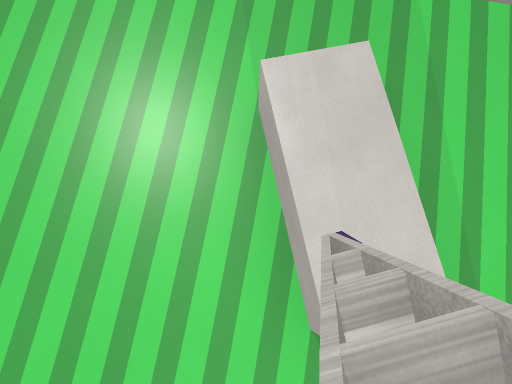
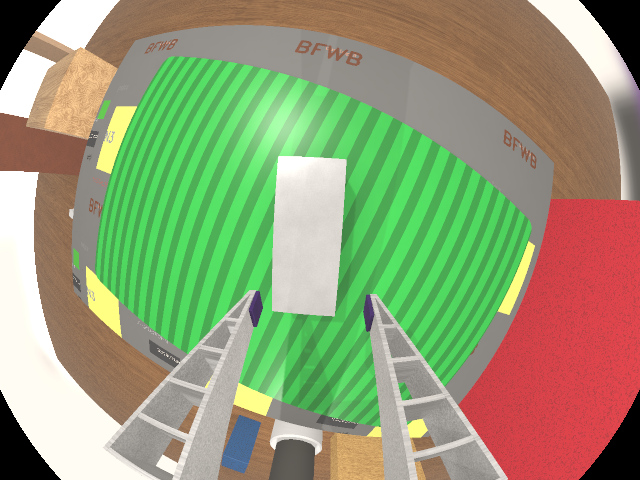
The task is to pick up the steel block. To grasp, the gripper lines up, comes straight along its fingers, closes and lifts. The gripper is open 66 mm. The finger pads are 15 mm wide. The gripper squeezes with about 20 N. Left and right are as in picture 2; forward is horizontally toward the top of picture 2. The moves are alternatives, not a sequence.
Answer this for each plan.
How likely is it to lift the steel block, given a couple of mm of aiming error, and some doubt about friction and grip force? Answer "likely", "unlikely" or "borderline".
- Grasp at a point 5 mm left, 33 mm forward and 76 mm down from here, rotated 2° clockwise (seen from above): borderline
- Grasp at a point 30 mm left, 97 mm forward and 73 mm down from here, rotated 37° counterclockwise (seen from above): unlikely
